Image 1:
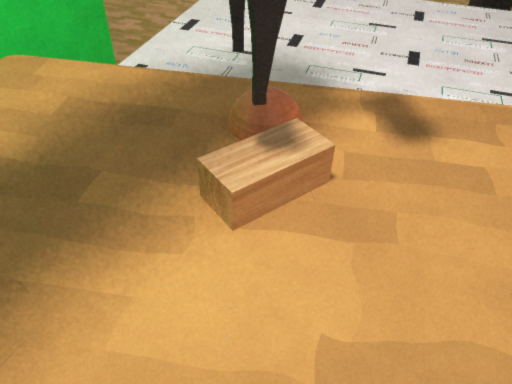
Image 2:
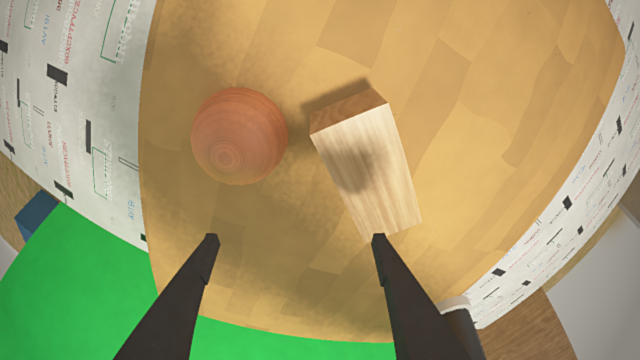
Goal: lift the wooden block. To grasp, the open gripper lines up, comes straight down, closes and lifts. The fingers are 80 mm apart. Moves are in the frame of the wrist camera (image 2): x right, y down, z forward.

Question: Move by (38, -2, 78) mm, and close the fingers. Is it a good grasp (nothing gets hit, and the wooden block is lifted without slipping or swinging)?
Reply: No.
